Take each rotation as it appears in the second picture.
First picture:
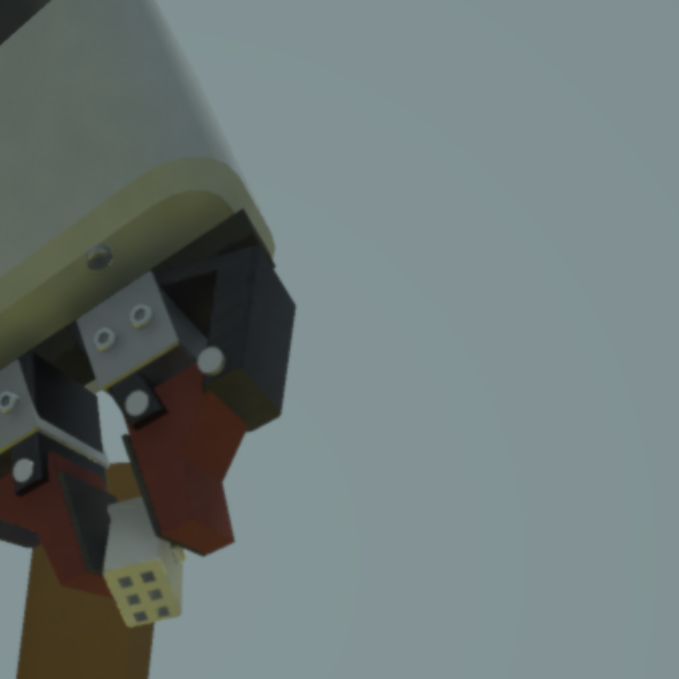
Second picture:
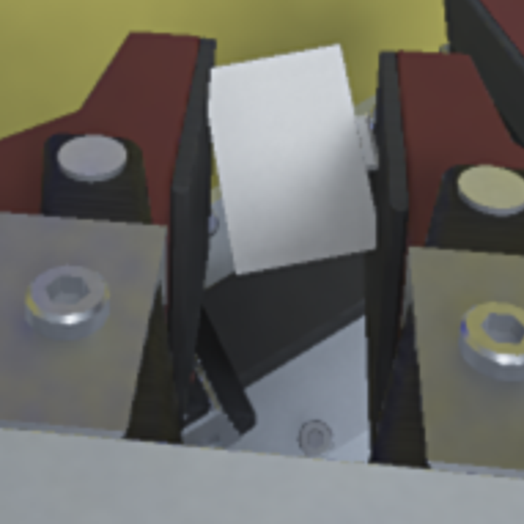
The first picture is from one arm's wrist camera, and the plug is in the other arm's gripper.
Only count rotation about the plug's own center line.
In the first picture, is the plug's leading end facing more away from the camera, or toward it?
toward
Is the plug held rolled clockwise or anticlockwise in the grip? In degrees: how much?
15° anticlockwise
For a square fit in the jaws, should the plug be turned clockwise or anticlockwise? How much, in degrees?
15° clockwise
